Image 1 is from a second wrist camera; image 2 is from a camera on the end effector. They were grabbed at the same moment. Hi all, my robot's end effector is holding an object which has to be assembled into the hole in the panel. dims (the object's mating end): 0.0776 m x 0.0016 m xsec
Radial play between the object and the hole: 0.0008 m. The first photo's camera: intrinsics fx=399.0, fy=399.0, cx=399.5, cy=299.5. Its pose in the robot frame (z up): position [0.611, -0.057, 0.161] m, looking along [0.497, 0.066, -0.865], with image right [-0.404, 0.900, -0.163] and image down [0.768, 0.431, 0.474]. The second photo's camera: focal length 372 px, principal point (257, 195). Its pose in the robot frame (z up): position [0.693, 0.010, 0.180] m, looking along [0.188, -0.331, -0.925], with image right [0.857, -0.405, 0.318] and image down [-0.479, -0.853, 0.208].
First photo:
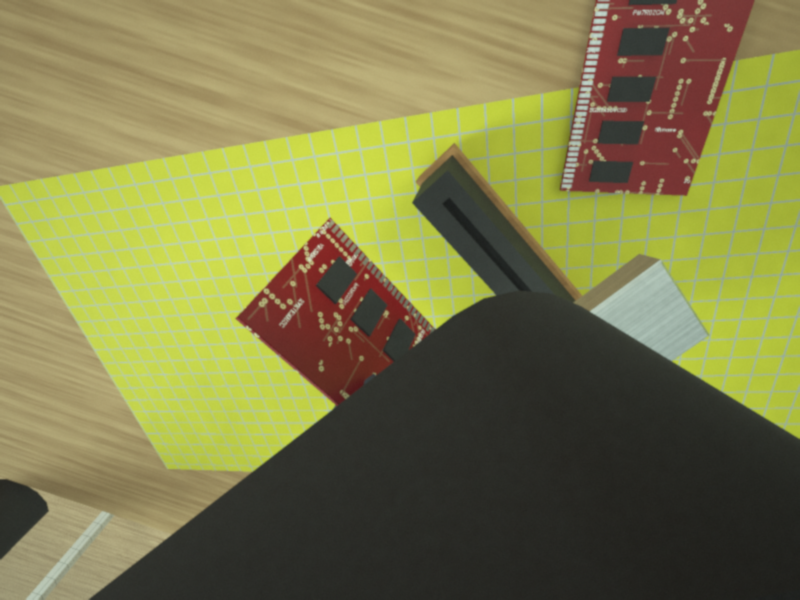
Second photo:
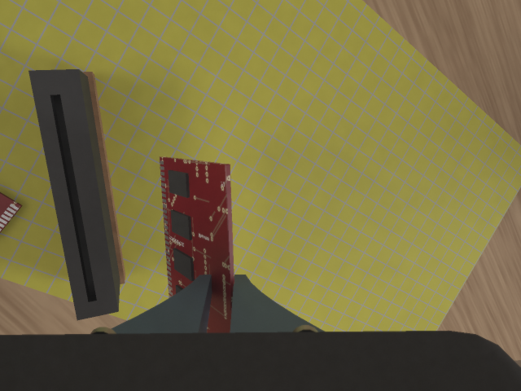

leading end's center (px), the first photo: (408, 302)
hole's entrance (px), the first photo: (520, 285)
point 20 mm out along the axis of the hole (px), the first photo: (526, 314)
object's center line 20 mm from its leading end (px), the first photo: (387, 344)
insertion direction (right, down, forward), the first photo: [0.16, -0.47, 0.87]
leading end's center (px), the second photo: (168, 257)
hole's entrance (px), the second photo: (75, 205)
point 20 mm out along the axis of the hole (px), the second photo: (66, 219)
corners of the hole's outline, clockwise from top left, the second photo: (50, 95), (60, 95), (96, 299), (88, 301)
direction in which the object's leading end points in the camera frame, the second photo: [-0.58, -0.13, 0.80]
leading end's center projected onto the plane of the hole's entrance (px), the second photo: (165, 248)
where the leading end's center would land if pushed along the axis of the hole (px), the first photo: (412, 289)
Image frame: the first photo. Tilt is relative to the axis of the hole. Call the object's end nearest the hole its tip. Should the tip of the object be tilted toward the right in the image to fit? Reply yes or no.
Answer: no
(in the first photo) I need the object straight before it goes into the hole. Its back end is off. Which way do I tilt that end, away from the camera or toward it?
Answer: Toward the camera.
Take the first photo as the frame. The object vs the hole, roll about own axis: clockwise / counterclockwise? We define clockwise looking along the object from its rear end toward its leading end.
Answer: clockwise
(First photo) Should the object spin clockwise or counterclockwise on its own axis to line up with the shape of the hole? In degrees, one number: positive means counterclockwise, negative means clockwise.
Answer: 4
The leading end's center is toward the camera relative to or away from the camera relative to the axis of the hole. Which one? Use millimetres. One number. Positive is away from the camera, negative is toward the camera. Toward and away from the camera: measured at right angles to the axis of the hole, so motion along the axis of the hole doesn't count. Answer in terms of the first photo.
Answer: 3
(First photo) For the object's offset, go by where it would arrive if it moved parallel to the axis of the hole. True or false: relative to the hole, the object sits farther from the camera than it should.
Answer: True
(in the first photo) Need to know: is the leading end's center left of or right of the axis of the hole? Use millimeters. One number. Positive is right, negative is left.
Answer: -38
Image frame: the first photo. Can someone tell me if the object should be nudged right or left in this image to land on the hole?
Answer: It should be nudged right.
